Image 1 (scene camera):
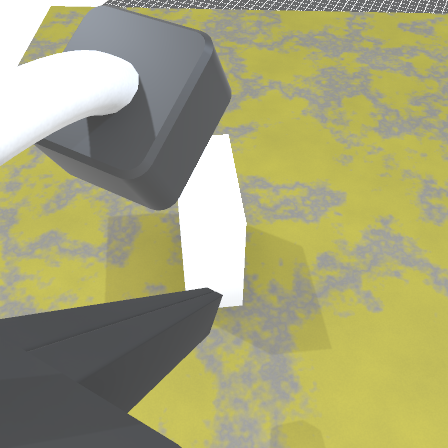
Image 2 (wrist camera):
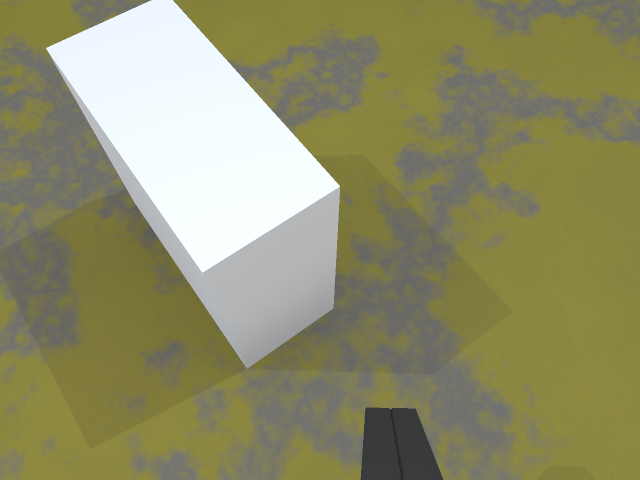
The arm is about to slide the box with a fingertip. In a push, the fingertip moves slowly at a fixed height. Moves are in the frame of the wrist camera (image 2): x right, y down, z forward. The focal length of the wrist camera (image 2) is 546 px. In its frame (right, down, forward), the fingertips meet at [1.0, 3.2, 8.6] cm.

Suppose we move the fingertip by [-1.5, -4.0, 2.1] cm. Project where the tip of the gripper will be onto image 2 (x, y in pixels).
[294, 199]

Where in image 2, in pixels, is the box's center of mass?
[210, 196]

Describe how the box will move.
It slides, and turns counterclockwise by about 10° (seen from above).
